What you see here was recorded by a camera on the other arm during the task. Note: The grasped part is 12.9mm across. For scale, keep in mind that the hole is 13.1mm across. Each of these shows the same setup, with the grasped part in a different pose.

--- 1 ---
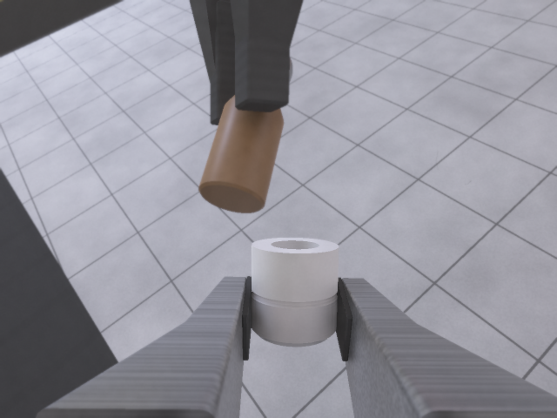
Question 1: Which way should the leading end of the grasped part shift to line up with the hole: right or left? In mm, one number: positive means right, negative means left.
14.3
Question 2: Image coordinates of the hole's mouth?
(295, 244)
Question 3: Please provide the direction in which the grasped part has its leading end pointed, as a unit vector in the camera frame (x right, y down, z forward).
[-0.20, 0.90, -0.39]

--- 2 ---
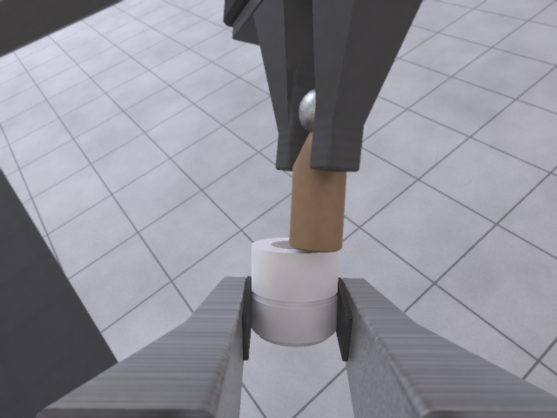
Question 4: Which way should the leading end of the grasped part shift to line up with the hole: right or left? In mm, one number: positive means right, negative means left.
-5.2
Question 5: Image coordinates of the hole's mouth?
(295, 244)
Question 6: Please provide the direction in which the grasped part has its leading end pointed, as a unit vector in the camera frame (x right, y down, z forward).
[-0.05, 1.00, 0.07]

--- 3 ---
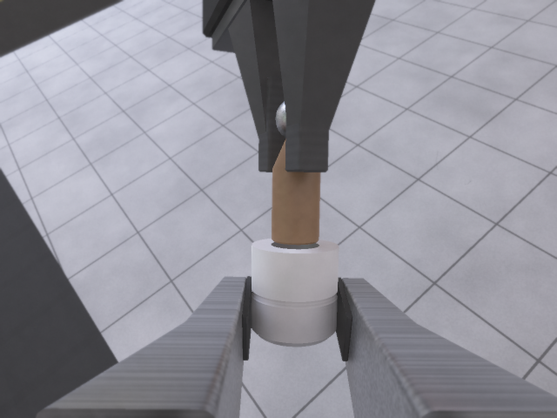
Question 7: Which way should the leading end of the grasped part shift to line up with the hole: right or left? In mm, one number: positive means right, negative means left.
0.0
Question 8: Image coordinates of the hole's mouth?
(295, 244)
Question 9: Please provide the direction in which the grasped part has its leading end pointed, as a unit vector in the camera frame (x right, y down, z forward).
[-0.01, 1.00, 0.08]

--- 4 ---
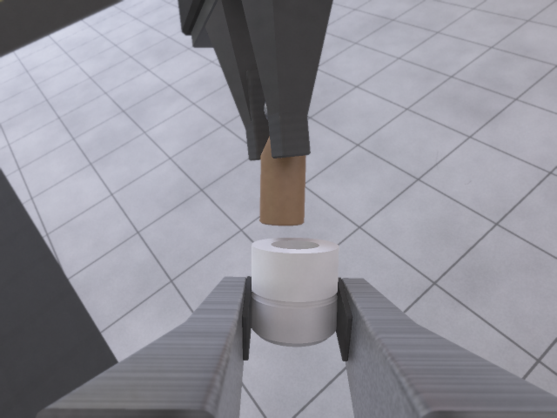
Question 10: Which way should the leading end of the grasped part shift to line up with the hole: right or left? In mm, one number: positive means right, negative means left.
3.8
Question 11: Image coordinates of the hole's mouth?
(295, 244)
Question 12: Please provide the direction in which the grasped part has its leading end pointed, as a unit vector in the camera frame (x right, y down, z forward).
[-0.02, 1.00, 0.08]

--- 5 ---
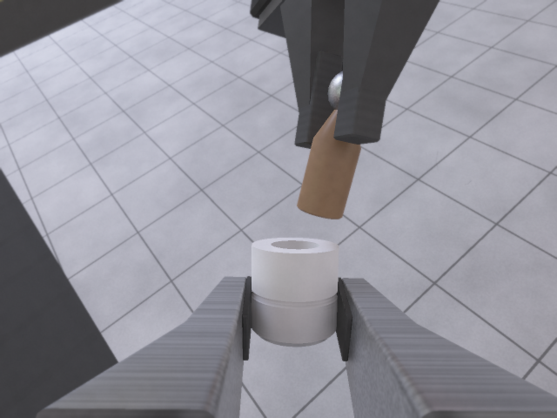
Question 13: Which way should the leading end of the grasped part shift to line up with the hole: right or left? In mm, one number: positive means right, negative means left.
-6.3
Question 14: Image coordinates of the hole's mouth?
(295, 244)
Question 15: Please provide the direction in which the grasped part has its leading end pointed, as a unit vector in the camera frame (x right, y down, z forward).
[-0.23, 0.95, 0.20]

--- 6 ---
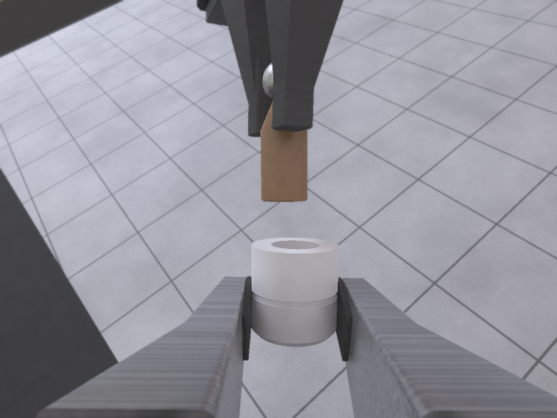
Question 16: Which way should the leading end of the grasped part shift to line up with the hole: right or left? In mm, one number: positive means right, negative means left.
3.1
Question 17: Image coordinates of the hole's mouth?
(295, 244)
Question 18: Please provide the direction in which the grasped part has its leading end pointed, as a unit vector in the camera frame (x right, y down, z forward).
[0.01, 1.00, 0.07]

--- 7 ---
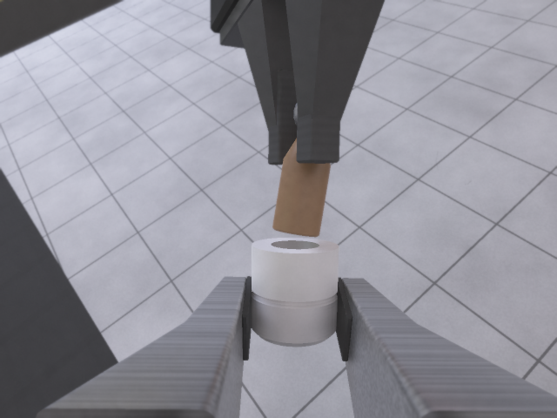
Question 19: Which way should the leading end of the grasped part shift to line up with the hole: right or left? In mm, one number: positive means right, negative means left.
-0.1
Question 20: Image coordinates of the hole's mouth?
(295, 244)
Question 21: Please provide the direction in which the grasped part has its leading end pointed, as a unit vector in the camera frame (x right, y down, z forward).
[-0.16, 0.99, 0.02]

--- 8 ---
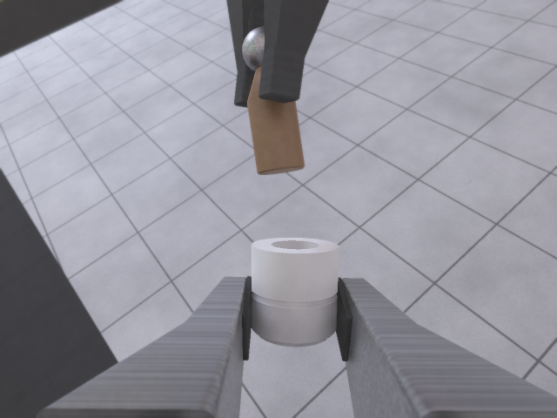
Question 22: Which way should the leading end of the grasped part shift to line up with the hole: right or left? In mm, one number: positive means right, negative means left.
4.0
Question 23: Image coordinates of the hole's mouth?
(295, 244)
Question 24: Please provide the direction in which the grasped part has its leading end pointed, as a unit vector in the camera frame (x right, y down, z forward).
[0.14, 0.99, 0.01]
